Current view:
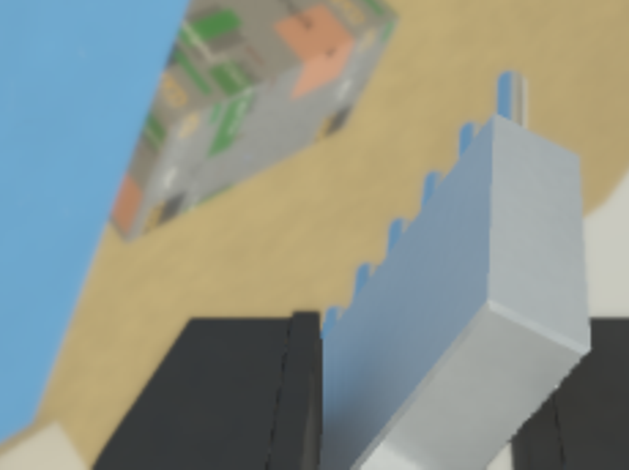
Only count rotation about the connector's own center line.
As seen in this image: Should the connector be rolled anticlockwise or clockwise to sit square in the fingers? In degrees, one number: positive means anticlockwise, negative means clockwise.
+29
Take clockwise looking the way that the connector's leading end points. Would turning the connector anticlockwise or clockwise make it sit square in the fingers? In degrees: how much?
29 deg anticlockwise
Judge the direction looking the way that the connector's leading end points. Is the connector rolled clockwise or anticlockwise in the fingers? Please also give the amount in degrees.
29 deg clockwise
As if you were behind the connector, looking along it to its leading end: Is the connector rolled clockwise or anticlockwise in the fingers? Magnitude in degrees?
29 deg clockwise
